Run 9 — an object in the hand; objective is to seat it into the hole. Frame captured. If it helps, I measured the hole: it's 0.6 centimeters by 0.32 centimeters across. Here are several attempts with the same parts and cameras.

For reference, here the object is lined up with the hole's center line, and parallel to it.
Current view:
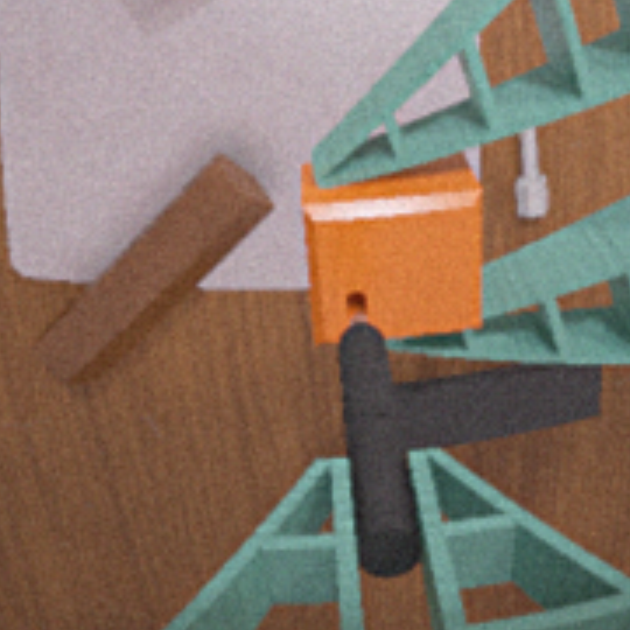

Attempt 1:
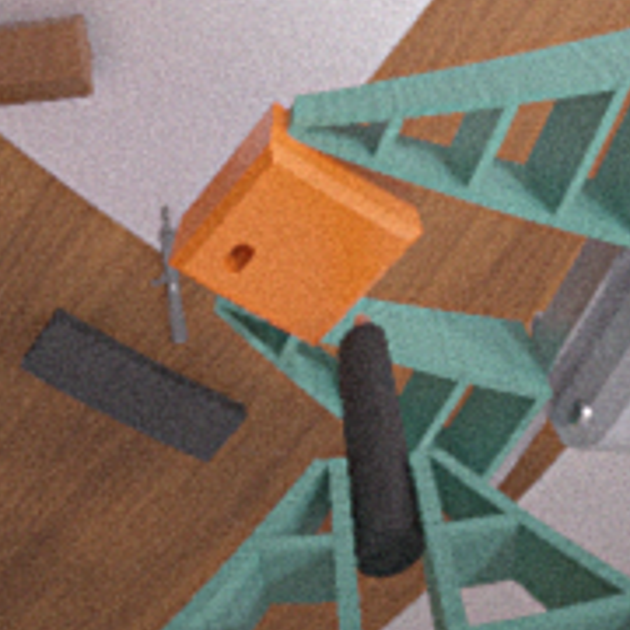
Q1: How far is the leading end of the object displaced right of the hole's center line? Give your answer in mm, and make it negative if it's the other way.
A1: 17
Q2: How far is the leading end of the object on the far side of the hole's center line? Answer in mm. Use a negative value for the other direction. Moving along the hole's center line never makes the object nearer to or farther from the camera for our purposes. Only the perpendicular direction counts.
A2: 11

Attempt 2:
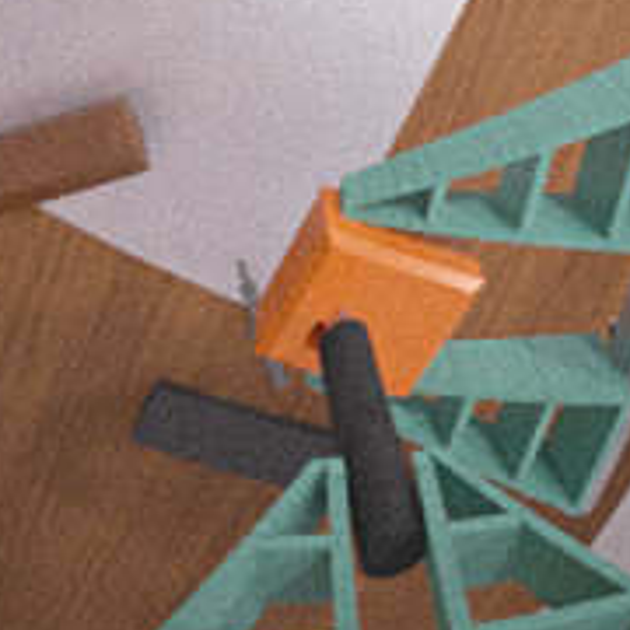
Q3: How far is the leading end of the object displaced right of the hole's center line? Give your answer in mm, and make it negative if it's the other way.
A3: 3
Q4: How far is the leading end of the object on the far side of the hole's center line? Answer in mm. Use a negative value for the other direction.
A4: -5

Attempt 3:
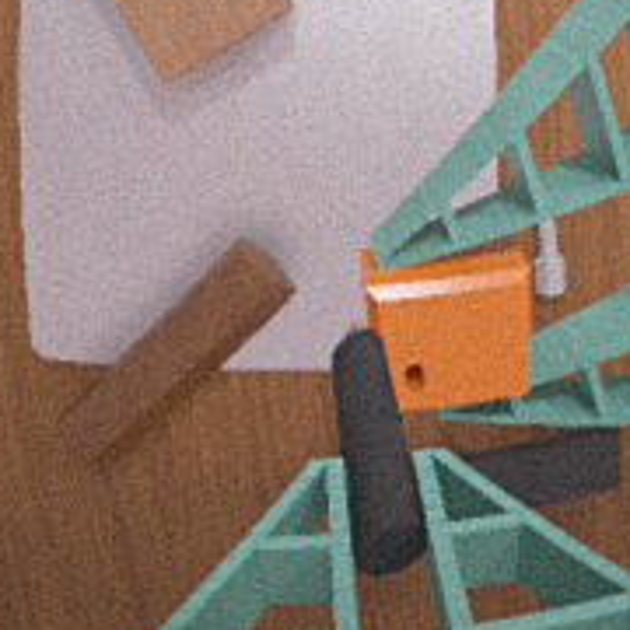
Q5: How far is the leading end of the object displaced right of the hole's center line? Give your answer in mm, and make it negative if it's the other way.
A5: -8
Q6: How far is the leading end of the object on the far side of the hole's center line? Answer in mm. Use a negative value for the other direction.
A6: -16

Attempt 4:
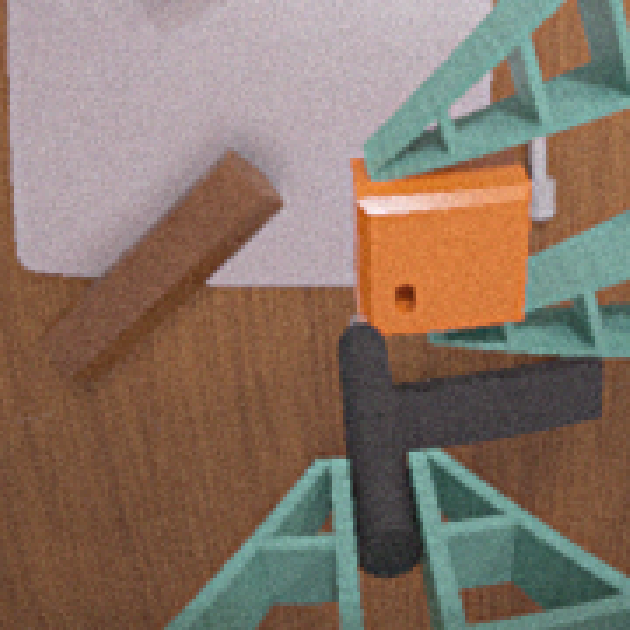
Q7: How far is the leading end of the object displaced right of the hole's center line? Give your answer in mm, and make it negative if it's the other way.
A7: -8

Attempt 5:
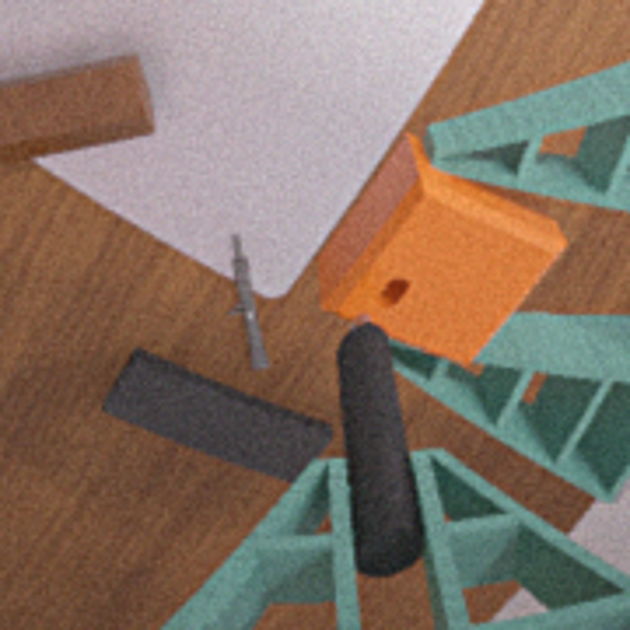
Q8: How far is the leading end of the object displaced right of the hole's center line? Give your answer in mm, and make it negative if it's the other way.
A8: -5
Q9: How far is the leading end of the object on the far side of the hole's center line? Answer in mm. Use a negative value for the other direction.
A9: 5

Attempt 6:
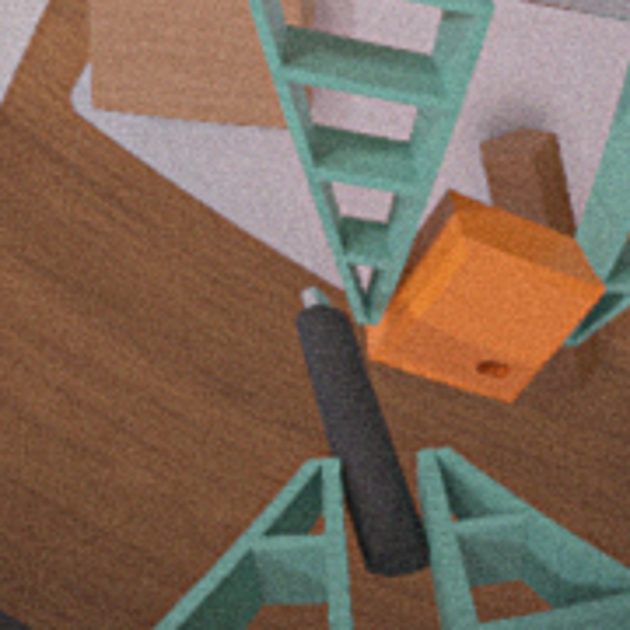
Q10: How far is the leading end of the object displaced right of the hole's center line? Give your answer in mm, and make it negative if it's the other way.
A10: -24
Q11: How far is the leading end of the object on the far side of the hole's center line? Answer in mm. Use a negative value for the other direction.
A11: -21

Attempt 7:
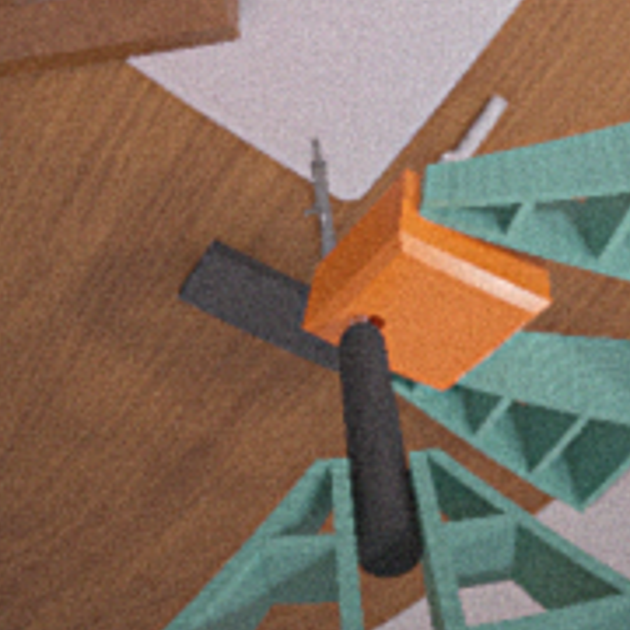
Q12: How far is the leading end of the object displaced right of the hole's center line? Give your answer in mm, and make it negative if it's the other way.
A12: -2
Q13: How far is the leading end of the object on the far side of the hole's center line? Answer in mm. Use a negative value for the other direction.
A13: -1
